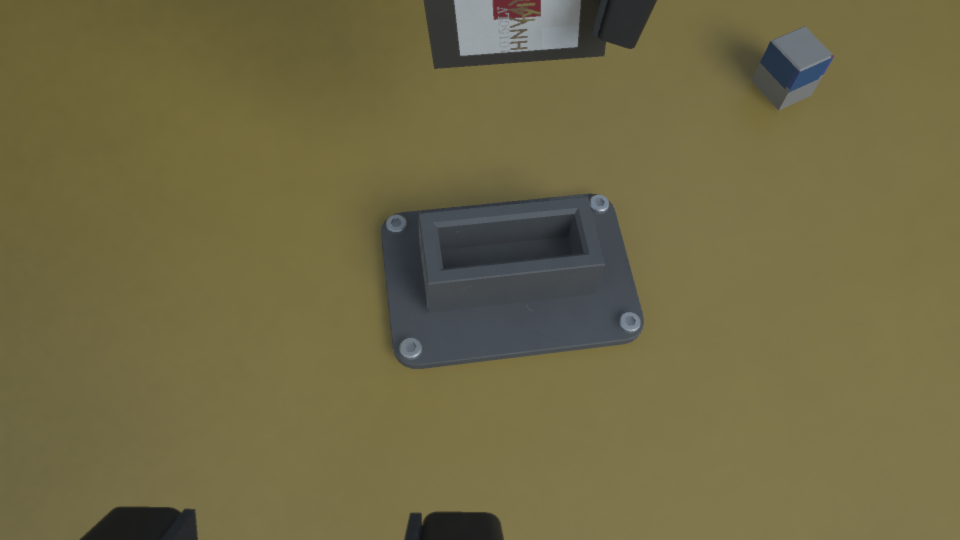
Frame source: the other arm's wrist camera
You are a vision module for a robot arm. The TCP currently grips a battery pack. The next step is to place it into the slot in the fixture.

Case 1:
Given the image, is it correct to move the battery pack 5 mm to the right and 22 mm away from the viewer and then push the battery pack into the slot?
No. That move goes the wrong way. Swing the battery pack's upper end 5° to the right and 2° away from the viewer, pivoting on its leading end. Roll it 6° anticlockwise, as seen from its upper end. Shift the battery pack 5 mm to the right and 22 mm toward the viewer. Then push it straight in.
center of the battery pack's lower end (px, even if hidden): (517,44)
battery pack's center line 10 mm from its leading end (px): (516,15)
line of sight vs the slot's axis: 31°
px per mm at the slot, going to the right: 3.2
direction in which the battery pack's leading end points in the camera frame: [0.05, 0.47, 0.88]
